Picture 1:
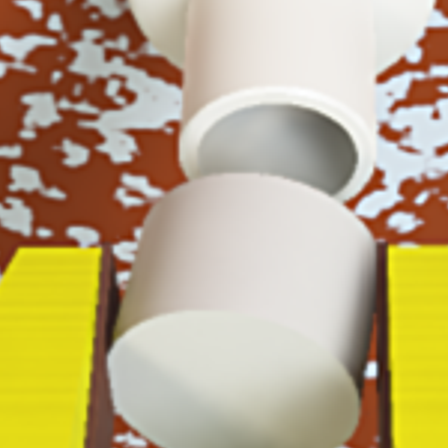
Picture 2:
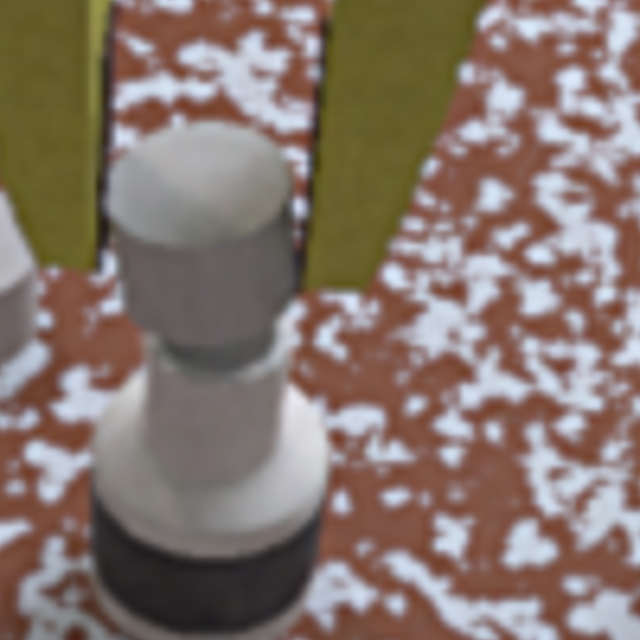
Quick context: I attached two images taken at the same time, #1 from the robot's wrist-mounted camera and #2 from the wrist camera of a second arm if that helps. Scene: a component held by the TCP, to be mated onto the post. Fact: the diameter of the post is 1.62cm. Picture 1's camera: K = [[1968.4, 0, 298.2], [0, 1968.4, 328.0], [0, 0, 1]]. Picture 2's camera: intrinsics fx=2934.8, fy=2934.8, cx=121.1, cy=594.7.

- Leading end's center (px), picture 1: [261, 256]
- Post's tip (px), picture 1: [277, 158]
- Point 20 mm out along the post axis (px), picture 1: [273, 356]
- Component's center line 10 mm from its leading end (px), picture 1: [240, 352]
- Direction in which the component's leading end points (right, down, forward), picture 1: [0.15, -0.76, 0.63]
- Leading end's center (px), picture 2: [210, 285]
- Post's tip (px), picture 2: [218, 328]
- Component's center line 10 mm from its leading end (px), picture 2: [201, 213]
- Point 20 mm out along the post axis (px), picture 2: [228, 196]
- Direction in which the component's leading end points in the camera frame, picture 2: [0.11, 0.66, 0.74]
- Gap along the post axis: 8.7 mm
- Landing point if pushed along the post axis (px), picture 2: [206, 340]
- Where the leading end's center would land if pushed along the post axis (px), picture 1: [263, 174]

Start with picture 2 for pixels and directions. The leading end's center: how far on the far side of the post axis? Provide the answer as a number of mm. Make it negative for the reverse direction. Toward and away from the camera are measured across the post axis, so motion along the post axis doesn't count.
-1.9

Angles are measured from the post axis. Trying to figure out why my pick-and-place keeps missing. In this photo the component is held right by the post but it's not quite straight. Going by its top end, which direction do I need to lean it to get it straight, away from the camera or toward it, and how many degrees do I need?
Toward the camera, 3.3°

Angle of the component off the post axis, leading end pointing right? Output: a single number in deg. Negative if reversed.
7.7

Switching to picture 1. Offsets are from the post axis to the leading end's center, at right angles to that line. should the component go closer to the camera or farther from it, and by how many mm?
closer to the camera, 2.0 mm

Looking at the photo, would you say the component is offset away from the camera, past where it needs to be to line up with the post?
Yes
